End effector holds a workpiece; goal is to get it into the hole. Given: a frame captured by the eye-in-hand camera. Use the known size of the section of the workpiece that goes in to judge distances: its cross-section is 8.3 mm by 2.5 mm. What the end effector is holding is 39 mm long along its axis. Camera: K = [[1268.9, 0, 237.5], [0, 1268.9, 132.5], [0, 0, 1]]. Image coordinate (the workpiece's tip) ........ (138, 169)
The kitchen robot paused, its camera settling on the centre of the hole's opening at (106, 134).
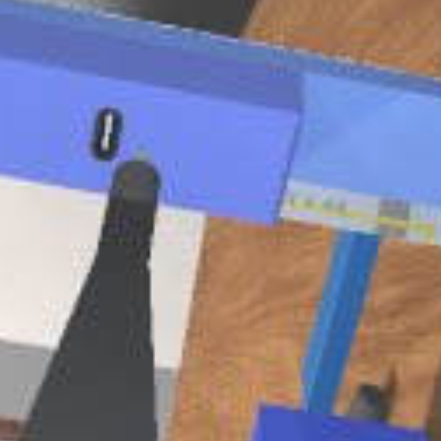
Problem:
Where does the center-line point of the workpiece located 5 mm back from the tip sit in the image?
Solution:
(135, 185)

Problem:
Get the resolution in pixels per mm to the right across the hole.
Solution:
5.9

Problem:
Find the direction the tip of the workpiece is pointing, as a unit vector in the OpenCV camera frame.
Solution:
[0.03, -0.49, 0.87]

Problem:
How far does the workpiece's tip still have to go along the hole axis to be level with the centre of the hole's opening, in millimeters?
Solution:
6.7 mm

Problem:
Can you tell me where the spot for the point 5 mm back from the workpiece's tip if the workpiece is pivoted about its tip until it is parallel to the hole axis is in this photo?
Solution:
(135, 184)

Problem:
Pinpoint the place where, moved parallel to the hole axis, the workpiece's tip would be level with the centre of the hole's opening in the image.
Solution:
(141, 151)

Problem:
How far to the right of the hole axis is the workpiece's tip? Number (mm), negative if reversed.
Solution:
6.4

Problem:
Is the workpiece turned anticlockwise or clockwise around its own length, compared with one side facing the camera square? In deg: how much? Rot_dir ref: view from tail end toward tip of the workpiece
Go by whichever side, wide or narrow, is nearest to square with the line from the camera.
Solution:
0.9 deg clockwise

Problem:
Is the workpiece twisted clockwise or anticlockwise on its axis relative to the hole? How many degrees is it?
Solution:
0.6 deg clockwise
